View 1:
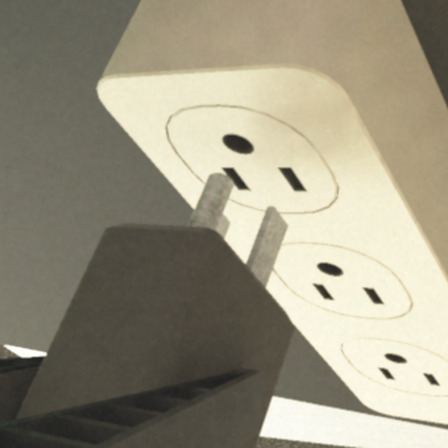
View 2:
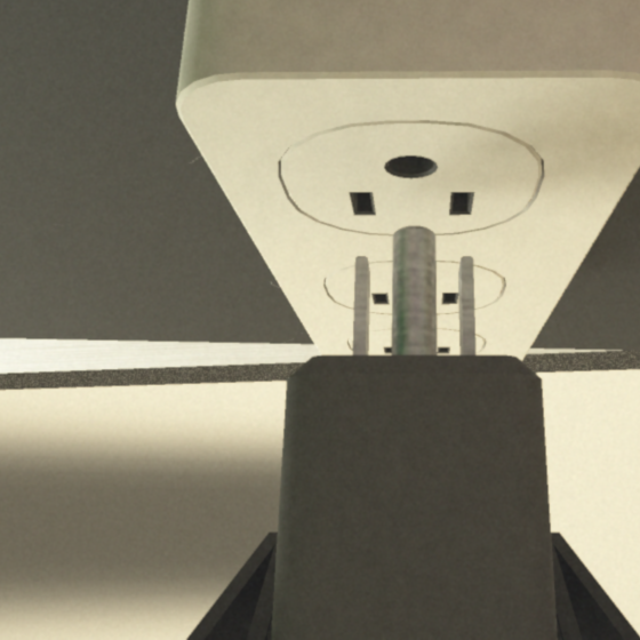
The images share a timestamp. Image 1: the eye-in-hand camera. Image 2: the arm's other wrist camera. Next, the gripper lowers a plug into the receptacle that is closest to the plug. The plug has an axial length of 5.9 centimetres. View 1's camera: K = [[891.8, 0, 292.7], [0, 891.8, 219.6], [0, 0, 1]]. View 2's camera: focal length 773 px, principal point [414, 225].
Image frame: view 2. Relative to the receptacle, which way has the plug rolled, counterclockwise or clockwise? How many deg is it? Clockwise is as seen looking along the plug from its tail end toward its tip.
clockwise, 1 degree
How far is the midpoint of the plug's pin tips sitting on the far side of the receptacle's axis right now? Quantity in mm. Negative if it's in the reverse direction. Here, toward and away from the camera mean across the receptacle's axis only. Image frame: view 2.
-0.9
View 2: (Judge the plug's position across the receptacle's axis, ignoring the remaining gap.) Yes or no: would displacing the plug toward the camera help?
No
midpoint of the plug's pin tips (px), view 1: [236, 197]
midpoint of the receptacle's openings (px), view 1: [252, 163]
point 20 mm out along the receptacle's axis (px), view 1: [215, 255]
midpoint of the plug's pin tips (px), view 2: [414, 249]
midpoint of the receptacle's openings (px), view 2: [411, 187]
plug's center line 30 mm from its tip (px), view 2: [414, 521]
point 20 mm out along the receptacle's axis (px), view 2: [411, 348]
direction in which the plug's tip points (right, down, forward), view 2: [0.00, -0.93, 0.36]
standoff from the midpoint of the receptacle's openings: 8.3 mm
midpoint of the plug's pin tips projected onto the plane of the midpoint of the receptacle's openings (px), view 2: [414, 184]
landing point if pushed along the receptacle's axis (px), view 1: [251, 160]
